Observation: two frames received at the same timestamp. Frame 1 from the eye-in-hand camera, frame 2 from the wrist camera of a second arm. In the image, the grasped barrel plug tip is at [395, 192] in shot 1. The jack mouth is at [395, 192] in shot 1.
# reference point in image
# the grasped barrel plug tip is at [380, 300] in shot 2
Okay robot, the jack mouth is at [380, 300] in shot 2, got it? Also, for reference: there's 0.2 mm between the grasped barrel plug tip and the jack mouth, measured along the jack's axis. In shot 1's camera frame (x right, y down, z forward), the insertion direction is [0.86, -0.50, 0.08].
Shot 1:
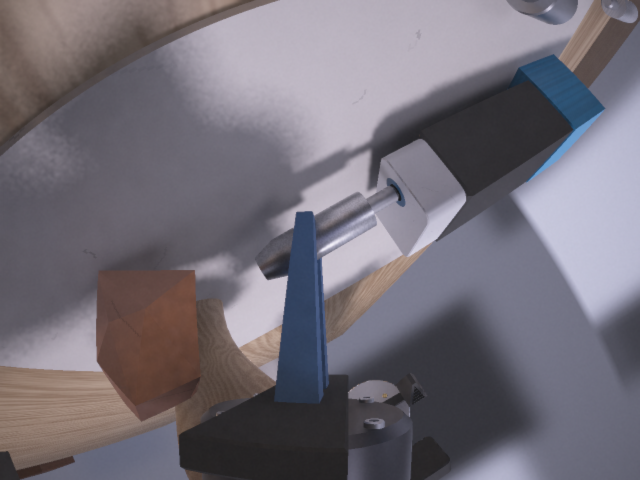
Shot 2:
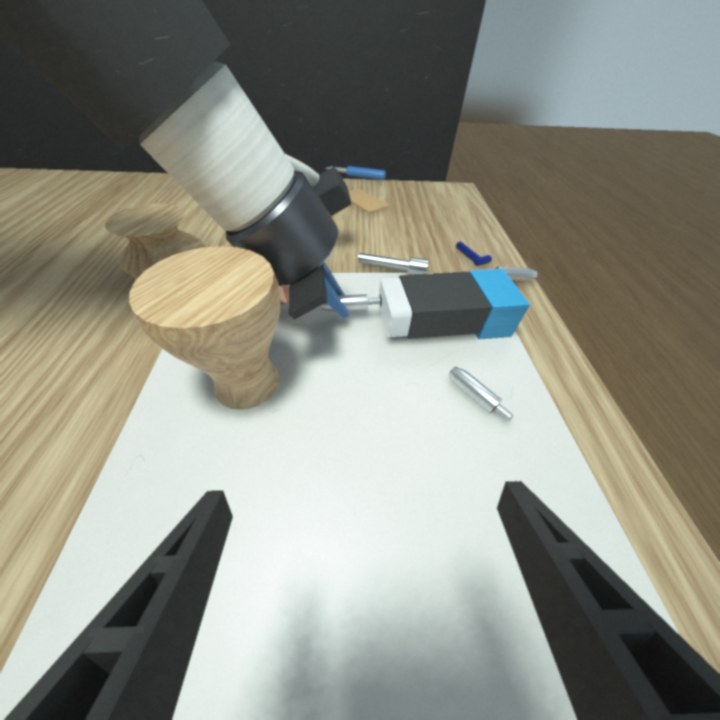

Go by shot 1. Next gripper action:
It's lined up and straight, so guide it straight in.
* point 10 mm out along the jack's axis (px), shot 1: [369, 207]
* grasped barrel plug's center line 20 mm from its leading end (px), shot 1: [341, 223]
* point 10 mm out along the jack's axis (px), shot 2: [368, 301]
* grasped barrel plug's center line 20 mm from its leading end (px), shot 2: [355, 302]
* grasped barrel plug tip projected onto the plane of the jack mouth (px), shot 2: [380, 300]
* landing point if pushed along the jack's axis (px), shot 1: [395, 192]
